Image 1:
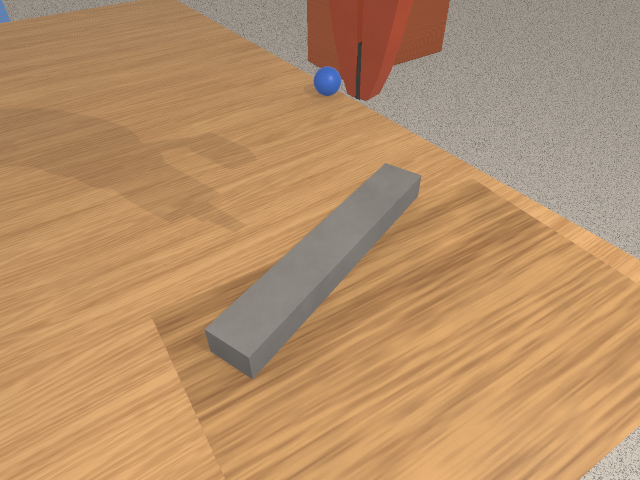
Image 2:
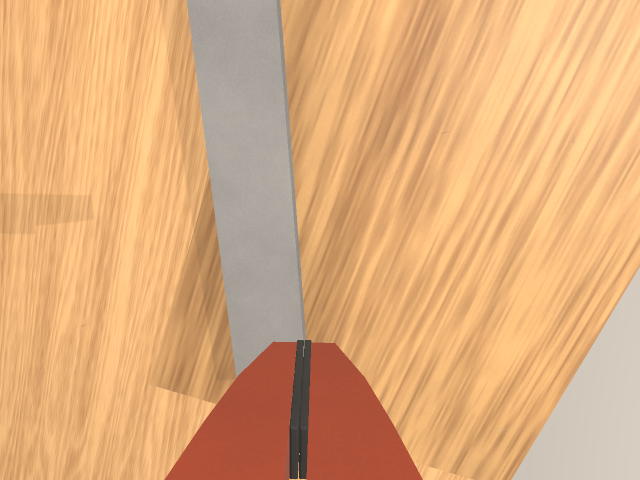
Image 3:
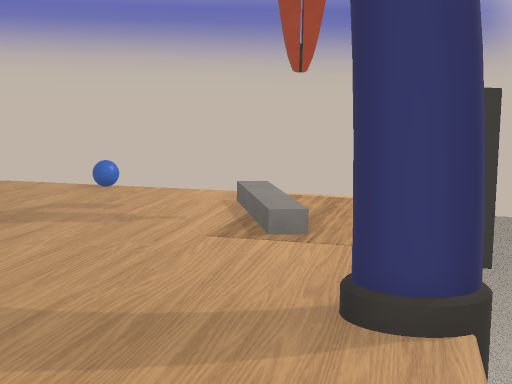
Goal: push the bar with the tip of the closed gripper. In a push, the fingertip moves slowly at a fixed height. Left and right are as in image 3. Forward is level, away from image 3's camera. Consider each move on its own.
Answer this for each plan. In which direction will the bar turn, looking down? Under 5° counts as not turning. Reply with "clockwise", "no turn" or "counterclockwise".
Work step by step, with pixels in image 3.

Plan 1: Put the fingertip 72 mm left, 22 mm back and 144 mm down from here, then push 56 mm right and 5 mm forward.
Center of mass: [267, 204]
Path: [228, 209] to [282, 209]
Looking along the push, its line passes 29 mm right of the center of mass.
Pushing on the right turns it counterclockwise.
Answer: counterclockwise

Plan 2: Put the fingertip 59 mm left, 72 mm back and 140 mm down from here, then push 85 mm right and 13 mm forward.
Center of mass: [267, 204]
Path: [240, 212] to [325, 212]
Looking along the push, its line passes 78 mm right of the center of mass.
Pushing on the right turns it counterclockwise.
Answer: counterclockwise

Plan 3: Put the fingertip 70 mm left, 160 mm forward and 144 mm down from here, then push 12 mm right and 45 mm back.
Center of mass: [267, 204]
Path: [234, 189] to [243, 193]
The line of the push goes through the center of mass.
That leaves almost no lever to turn it.
Answer: no turn

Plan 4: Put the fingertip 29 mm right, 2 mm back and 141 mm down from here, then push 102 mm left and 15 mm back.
Center of mass: [267, 204]
Path: [323, 206] to [227, 206]
Looking along the push, its line passes 21 mm left of the center of mass.
Pushing on the left turns it clockwise.
Answer: clockwise

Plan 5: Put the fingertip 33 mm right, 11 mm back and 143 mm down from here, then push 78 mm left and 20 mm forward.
Center of mass: [267, 204]
Path: [327, 209] to [253, 205]
Looking along the push, its line passes 6 mm left of the center of mass.
Pushing on the left turns it clockwise.
Answer: clockwise
